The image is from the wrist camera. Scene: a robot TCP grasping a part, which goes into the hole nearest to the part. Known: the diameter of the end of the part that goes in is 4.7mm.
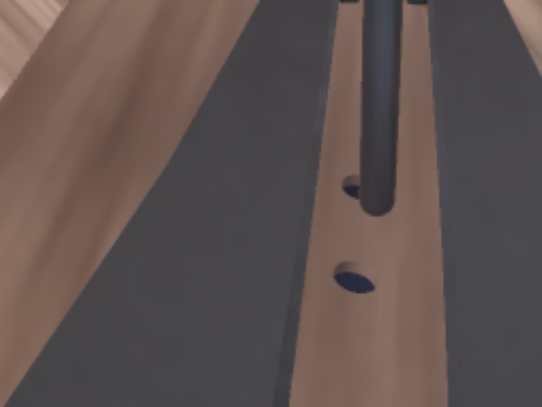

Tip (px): [376, 212]
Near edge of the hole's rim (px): [351, 291]
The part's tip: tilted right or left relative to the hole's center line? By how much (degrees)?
Right, 12°
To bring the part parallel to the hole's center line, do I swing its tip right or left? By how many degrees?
Left, 12°
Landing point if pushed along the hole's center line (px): [356, 276]
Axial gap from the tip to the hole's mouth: 12 mm
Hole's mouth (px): [356, 276]
